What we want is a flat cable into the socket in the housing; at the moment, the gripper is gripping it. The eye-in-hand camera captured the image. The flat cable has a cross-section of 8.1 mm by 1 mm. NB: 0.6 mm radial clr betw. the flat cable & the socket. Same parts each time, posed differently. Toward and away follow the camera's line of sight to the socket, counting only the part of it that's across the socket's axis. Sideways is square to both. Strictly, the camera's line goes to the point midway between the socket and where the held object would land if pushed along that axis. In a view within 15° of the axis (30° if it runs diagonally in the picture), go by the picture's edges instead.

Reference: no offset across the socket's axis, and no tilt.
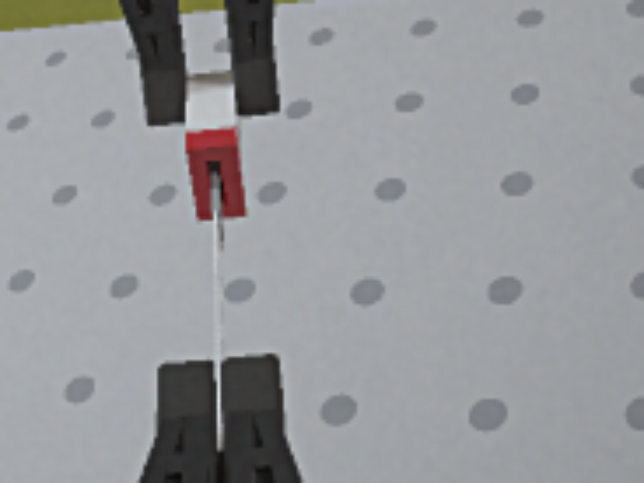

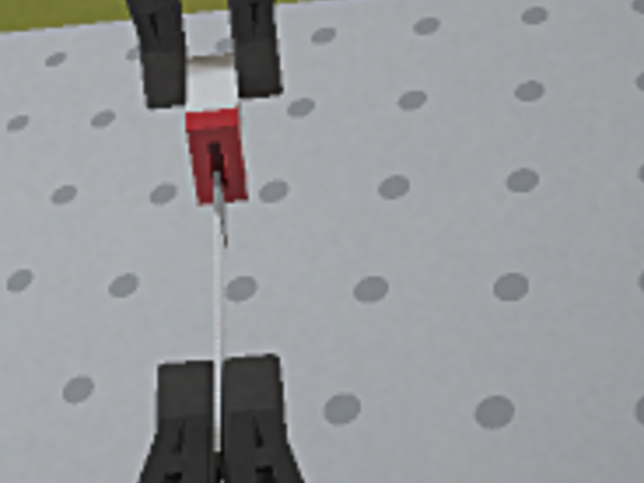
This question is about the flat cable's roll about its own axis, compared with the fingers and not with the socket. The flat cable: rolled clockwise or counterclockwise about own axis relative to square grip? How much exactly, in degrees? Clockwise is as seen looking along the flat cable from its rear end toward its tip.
Counterclockwise, 2 deg
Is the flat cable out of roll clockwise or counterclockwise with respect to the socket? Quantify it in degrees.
Counterclockwise, 2 deg
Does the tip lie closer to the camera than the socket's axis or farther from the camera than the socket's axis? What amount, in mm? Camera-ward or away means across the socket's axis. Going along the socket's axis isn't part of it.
Farther, 4.7 mm

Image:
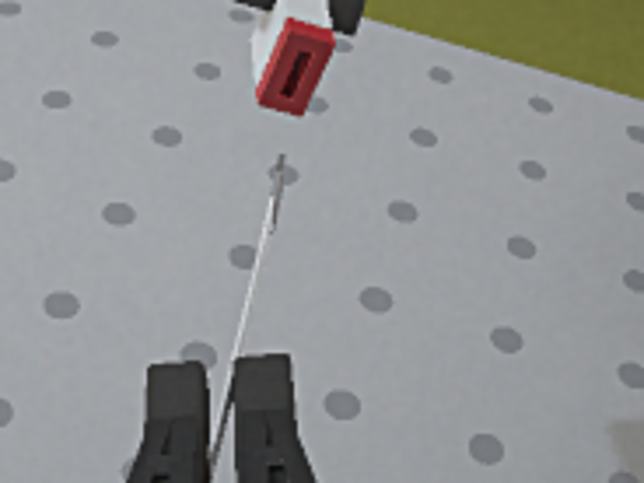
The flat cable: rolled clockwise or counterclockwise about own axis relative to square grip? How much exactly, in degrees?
Clockwise, 7 deg
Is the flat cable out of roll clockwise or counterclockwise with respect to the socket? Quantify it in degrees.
Counterclockwise, 18 deg
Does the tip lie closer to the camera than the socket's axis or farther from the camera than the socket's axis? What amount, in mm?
Farther, 8.1 mm

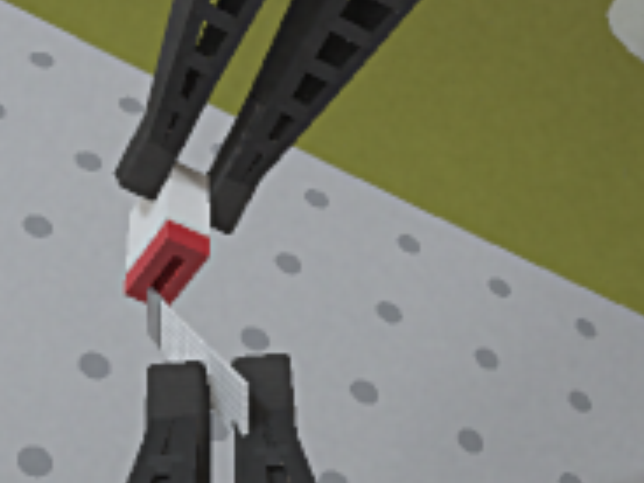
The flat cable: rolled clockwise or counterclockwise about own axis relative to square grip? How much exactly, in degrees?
Clockwise, 6 deg
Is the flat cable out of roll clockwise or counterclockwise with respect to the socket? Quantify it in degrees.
Counterclockwise, 26 deg
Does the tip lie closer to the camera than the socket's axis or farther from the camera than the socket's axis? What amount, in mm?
Farther, 4.2 mm

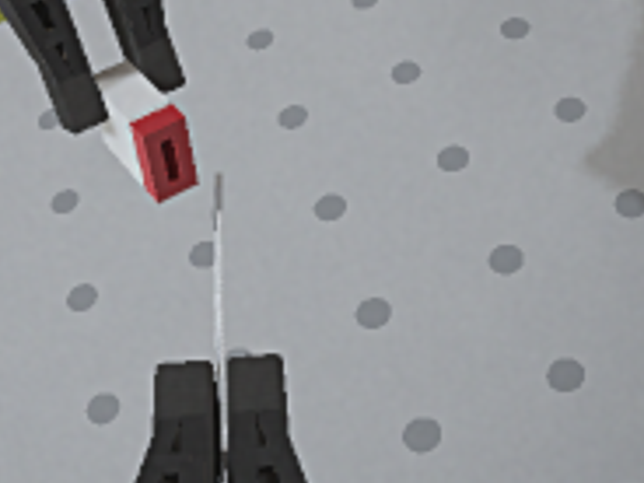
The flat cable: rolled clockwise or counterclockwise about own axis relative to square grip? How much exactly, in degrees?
Clockwise, 10 deg
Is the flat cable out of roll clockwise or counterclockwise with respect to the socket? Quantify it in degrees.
Clockwise, 12 deg

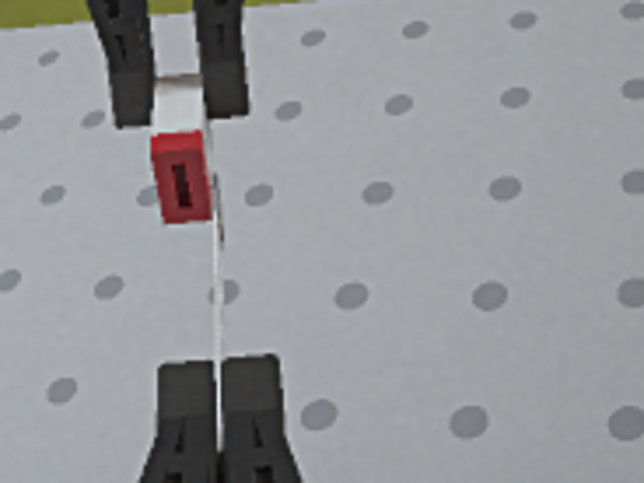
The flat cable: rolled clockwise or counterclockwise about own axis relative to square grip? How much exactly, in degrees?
0 deg
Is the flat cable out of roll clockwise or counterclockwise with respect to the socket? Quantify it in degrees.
0 deg
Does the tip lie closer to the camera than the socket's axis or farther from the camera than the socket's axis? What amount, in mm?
Farther, 0.7 mm

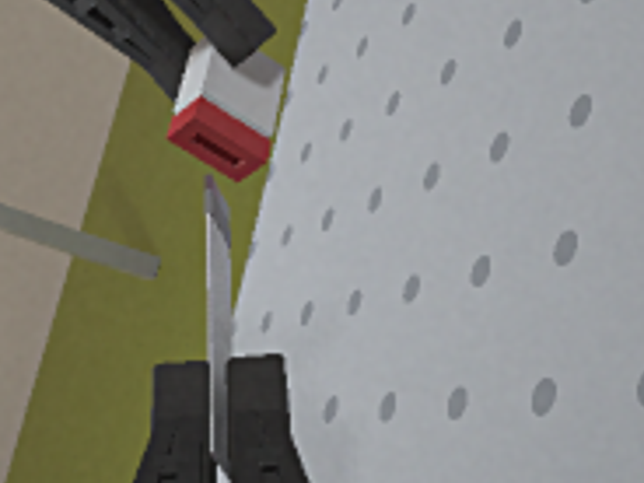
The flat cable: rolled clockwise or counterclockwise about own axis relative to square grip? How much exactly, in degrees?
Counterclockwise, 16 deg
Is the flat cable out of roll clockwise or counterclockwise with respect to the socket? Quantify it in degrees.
Clockwise, 29 deg
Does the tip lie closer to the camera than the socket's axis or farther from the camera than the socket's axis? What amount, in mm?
Farther, 0.9 mm

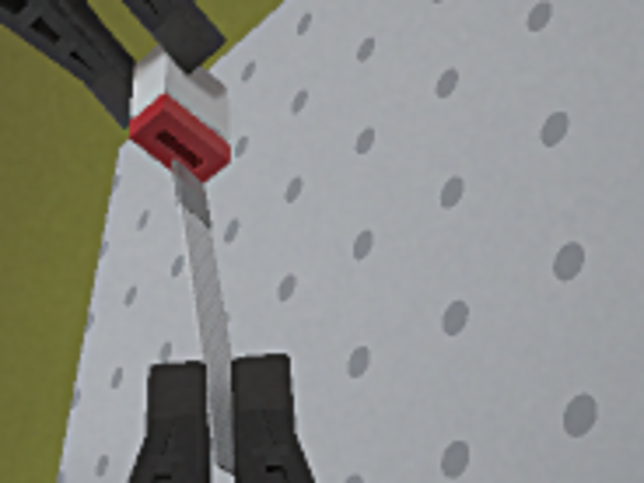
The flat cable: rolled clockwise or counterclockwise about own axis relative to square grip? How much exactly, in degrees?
Counterclockwise, 28 deg
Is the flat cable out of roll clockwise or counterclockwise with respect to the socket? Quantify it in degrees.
Clockwise, 10 deg
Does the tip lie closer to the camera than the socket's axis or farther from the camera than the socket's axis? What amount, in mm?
Farther, 1.5 mm
